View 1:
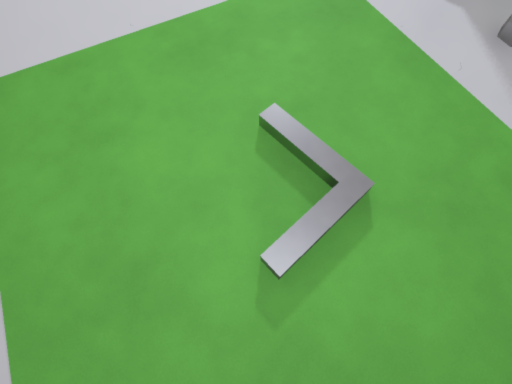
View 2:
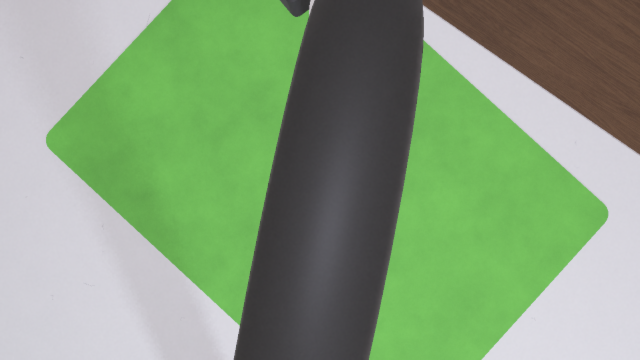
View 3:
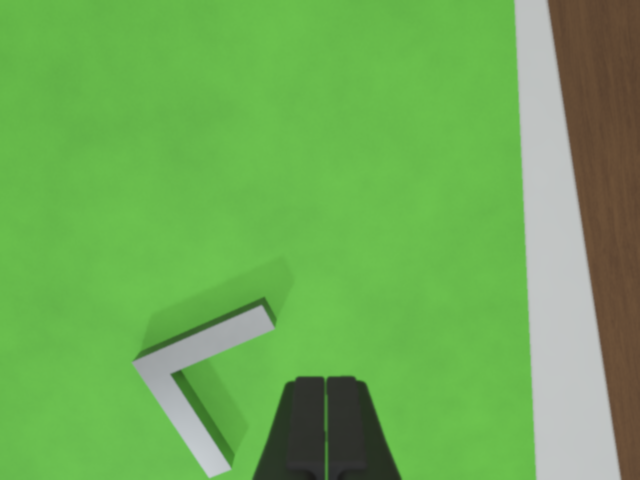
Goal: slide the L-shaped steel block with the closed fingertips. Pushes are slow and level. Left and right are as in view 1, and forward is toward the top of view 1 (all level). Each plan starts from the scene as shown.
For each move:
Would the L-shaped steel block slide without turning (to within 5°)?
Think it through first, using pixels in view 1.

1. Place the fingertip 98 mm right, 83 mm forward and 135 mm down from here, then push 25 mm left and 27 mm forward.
Center of mass: [311, 182]
Path: [399, 213] to [353, 175]
Looking along the push, its line passes 25 mm right of the center of mass.
Pushing on the right turns it counterclockwise.
Answer: No

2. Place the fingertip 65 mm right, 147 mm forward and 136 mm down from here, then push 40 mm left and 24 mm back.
Center of mass: [311, 182]
Path: [334, 130] to [279, 160]
Looking along the push, its line passes 26 mm right of the center of mass.
Pushing on the right turns it counterclockwise.
Answer: No

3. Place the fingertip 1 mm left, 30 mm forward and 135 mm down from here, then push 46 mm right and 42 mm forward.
Center of mass: [311, 182]
Path: [238, 304] to [315, 230]
Looking along the push, its line passes 24 mm right of the center of mass.
Pushing on the right turns it counterclockwise.
Answer: No
